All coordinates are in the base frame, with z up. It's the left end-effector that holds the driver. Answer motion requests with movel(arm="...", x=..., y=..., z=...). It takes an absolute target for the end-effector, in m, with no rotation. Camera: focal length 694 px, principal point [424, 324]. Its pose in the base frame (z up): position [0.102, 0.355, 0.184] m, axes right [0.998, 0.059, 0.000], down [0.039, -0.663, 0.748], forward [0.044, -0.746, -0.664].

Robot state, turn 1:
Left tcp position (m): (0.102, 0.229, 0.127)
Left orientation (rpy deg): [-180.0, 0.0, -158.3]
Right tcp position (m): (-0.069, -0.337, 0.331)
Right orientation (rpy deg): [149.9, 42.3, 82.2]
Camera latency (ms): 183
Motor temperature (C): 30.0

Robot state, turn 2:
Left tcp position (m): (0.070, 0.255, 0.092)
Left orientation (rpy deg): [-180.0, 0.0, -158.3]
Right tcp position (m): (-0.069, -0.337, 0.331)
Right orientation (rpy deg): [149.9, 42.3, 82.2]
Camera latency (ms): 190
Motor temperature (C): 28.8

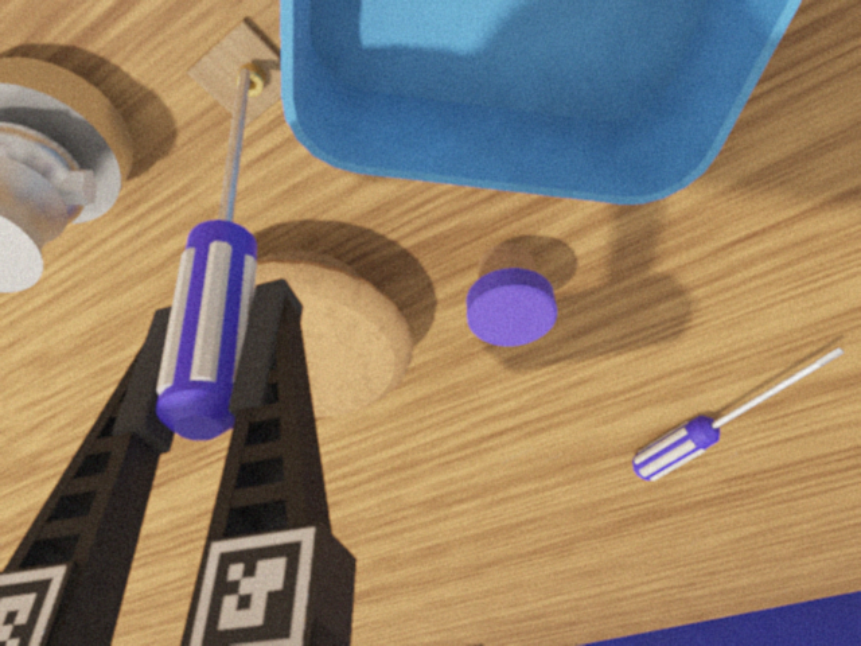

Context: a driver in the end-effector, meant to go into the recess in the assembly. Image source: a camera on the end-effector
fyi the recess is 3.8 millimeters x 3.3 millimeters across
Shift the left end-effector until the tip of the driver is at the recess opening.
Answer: movel(arm="left", x=0.071, y=0.251, z=0.092)

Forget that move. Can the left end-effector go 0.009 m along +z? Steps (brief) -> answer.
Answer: Now at (0.070, 0.255, 0.092)
Move by (0.000, 0.000, 0.009)
x: 0.070 + 0.000 = 0.070
y: 0.255 + 0.000 = 0.255
z: 0.092 + 0.009 = 0.101
=> movel(arm="left", x=0.070, y=0.255, z=0.101)

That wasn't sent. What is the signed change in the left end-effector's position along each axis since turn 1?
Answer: (-0.032, 0.026, -0.035)
